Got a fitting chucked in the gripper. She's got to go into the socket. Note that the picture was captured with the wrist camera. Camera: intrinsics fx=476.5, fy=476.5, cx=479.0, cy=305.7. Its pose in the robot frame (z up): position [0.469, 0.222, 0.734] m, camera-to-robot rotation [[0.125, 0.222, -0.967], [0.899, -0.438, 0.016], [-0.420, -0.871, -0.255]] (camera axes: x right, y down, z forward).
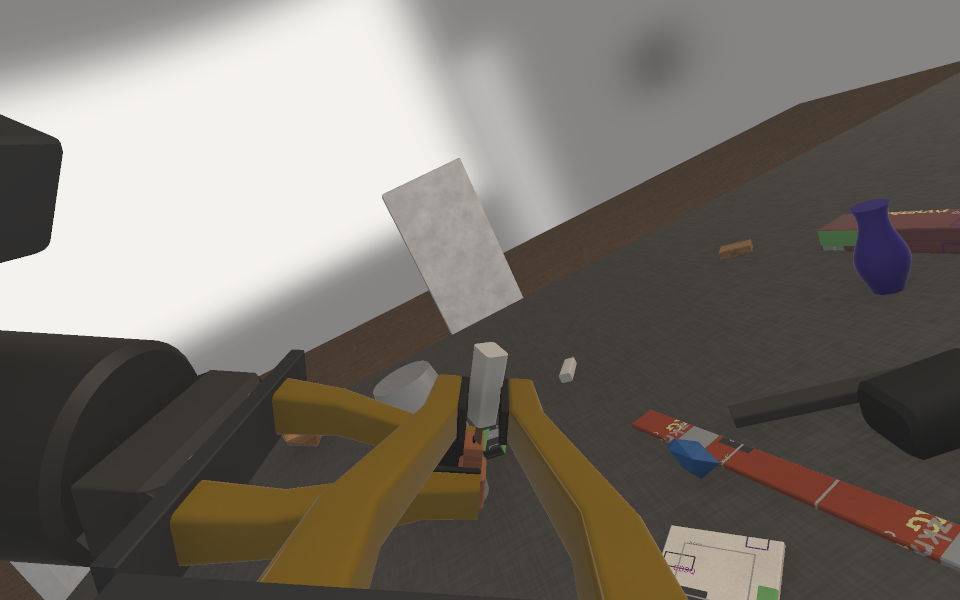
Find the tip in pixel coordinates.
(477,441)
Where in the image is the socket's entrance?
(474,439)
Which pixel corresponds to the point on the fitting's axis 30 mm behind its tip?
(490,355)
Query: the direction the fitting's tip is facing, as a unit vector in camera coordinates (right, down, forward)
[-0.12, 0.93, 0.35]
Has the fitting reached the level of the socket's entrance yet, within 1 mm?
Yes
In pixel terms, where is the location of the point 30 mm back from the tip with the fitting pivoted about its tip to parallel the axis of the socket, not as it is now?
(483,354)
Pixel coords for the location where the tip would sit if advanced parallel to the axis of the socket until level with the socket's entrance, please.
(477,441)
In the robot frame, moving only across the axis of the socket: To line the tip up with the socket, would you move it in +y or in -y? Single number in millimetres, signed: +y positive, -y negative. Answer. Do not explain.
-0.6
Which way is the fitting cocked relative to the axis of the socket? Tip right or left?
Left
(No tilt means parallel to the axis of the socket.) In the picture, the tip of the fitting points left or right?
left
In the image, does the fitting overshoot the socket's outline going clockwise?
No.
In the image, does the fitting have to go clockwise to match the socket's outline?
Yes.
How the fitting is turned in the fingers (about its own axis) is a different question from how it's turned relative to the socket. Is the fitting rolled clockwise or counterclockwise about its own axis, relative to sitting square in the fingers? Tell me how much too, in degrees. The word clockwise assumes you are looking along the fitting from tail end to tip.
Hard to tell from this view: somewhere between 15 degrees counterclockwise and 48 degrees counterclockwise. A closer look or another angle would help.
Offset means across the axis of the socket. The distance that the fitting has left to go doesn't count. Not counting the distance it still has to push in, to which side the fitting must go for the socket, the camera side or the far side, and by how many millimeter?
To the far side, 1.2 mm.
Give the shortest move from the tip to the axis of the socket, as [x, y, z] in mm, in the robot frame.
[-1.4, -0.6, 0.6]
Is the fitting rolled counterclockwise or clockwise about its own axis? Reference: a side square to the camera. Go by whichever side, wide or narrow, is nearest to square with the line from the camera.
Counterclockwise
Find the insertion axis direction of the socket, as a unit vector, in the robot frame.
[-0.14, -0.46, -0.88]
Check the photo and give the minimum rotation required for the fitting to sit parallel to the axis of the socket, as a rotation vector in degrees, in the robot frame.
[3, -1, 0]
